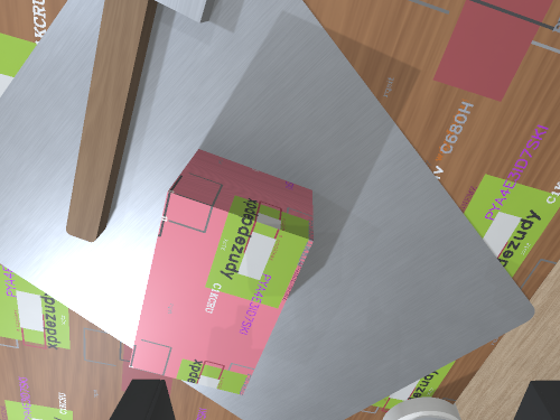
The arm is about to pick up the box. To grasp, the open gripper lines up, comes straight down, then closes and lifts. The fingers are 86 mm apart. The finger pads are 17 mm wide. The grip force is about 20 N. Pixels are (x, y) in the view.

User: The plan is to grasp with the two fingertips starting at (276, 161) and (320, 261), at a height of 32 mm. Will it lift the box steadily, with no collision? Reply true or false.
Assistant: false
